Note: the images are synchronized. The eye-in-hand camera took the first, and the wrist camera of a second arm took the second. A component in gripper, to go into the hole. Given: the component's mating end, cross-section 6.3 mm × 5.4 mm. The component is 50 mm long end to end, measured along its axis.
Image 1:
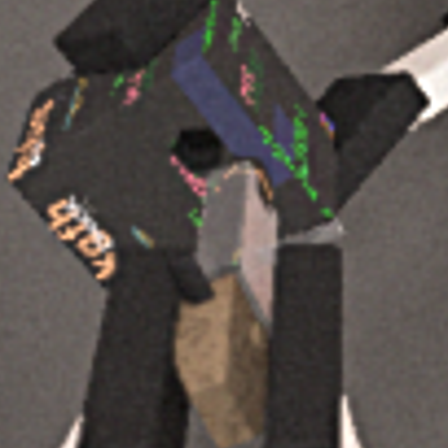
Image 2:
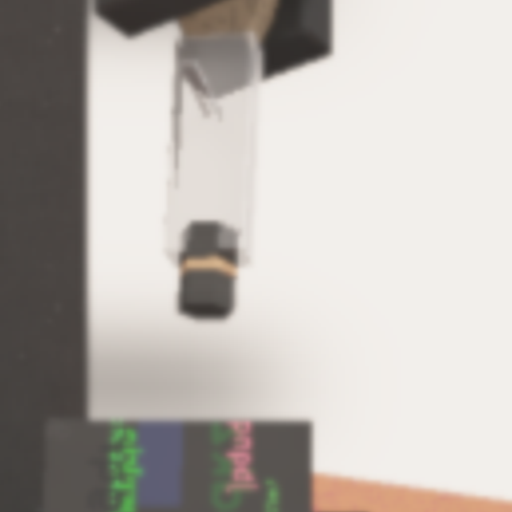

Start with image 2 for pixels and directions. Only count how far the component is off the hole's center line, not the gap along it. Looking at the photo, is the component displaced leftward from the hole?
Yes
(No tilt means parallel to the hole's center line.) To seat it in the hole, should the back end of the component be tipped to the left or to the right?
left
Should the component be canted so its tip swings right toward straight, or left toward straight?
Right
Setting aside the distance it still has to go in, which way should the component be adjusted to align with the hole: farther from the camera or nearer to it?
Farther
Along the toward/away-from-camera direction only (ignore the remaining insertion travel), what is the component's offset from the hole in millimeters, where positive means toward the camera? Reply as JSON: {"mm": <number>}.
{"mm": 6.6}
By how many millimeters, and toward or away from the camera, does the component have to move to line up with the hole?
6.6 mm away from the camera.
